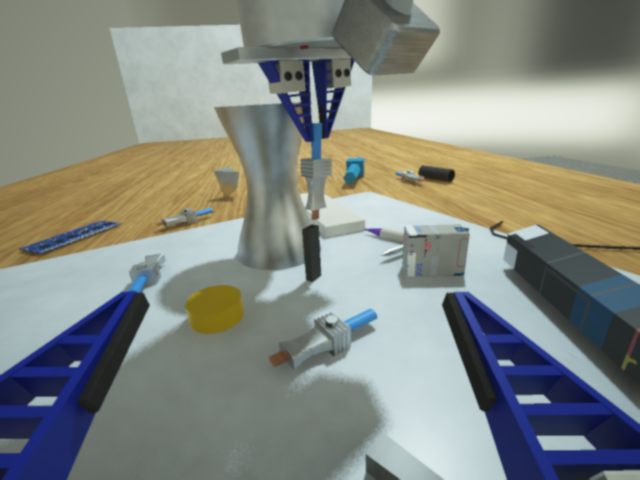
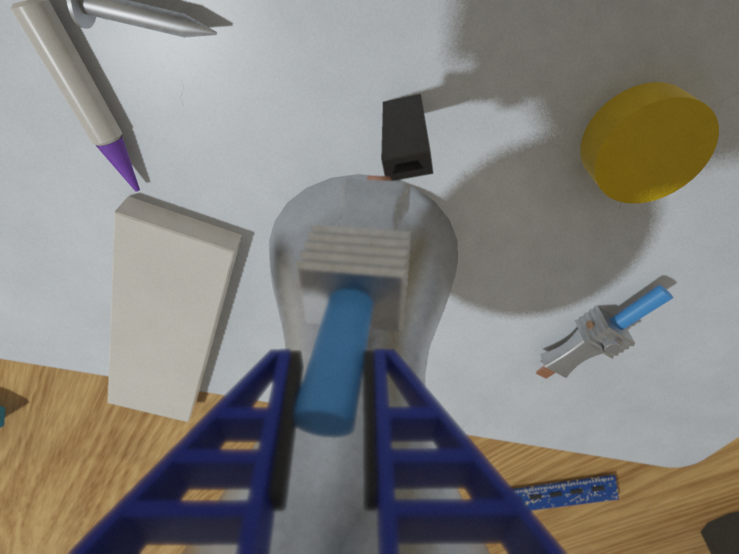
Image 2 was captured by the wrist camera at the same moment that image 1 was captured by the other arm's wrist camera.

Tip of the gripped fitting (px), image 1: [315, 219]
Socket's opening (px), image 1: [310, 227]
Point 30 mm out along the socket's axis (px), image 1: [307, 186]
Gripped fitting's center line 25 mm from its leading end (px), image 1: [316, 185]
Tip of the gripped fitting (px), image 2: [379, 179]
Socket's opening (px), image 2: [407, 167]
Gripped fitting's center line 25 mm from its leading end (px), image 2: [365, 237]
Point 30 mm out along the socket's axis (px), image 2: [412, 235]
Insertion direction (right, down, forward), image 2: [0.04, -0.65, 0.76]
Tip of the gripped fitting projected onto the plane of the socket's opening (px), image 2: [379, 172]
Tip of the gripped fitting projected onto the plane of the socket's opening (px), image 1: [316, 224]
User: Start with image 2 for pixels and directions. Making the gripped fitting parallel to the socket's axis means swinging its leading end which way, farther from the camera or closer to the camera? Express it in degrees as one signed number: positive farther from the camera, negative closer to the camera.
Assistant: 0
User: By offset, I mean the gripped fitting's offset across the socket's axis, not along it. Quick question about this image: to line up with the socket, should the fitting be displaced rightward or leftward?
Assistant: It should be displaced rightward.
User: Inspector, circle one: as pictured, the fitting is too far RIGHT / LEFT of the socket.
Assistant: Left
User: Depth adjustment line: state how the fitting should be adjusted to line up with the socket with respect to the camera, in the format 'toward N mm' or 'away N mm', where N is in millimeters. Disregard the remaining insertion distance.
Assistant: toward 1.1 mm
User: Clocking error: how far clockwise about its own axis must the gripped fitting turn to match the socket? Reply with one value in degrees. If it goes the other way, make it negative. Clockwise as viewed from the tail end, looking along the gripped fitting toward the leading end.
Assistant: -12
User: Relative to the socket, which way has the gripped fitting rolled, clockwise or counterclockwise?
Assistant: Clockwise
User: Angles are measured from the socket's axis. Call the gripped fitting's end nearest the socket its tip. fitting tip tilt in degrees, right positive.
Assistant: 5
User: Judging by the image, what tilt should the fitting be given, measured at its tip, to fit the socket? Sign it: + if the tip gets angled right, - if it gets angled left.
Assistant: -5°
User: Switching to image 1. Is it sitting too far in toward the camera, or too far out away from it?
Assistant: Too far out away from it
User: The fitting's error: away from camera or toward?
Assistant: Away from the camera.
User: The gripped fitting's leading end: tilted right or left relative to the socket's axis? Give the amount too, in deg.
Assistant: 4 deg left
